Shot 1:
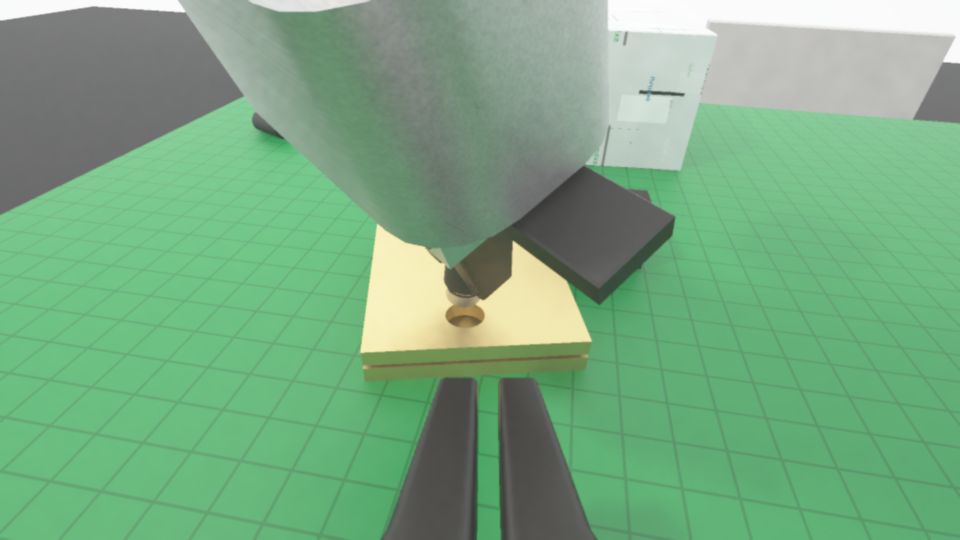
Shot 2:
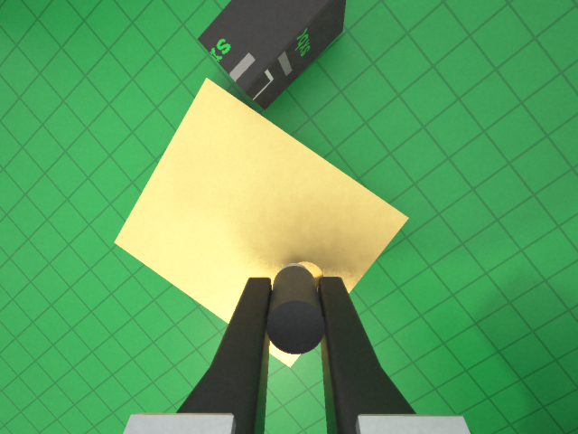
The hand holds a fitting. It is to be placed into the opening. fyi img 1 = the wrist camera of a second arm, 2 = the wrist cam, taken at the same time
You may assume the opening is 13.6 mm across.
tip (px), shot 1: (463, 295)
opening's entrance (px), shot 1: (465, 314)
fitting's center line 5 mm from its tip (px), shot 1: (464, 285)
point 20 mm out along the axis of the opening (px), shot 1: (466, 266)
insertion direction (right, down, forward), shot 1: [-0.03, 0.82, 0.57]
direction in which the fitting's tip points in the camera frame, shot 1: [-0.11, 0.76, 0.64]
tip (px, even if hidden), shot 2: (294, 278)
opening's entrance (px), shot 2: (305, 279)
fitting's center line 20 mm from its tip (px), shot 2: (294, 304)
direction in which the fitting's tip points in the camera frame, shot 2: [0.00, -0.15, 0.99]
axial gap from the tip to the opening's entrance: 5 mm
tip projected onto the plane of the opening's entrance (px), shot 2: (295, 273)
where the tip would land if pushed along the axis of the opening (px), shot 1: (462, 307)
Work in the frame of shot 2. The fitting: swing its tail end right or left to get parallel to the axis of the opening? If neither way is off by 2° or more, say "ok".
left
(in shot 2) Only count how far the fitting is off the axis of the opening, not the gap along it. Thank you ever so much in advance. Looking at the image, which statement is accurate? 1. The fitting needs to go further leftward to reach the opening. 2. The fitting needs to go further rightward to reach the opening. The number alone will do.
2
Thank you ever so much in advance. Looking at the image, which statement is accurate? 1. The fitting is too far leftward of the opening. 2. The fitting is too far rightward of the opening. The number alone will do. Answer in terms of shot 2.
1
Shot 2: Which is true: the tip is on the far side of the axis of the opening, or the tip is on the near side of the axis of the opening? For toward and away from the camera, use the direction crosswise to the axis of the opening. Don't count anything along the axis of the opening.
near side
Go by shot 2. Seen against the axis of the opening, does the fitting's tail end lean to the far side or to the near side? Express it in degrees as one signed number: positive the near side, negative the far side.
2
